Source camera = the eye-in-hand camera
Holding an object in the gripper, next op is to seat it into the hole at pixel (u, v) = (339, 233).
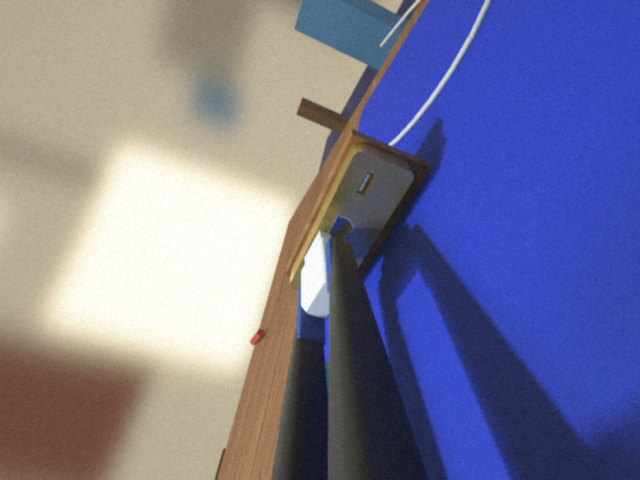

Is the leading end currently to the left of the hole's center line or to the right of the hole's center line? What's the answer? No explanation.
left
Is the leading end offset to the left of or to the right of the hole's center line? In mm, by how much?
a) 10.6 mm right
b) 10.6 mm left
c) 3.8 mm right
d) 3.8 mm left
b
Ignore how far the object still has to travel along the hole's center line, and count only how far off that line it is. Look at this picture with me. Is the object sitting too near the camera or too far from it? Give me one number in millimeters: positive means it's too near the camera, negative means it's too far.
-6.9 mm
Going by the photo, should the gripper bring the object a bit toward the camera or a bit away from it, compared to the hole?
A bit toward the camera, 6.9 mm.
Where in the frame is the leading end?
(320, 247)
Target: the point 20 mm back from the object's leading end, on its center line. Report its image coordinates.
(322, 269)
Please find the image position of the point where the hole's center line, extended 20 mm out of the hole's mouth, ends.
(340, 255)
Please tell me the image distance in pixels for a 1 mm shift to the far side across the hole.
1.5
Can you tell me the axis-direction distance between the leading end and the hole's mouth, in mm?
2.8 mm
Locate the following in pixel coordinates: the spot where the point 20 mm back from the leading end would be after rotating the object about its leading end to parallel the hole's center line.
(320, 270)
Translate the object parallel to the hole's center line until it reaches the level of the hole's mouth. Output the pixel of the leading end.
(320, 244)
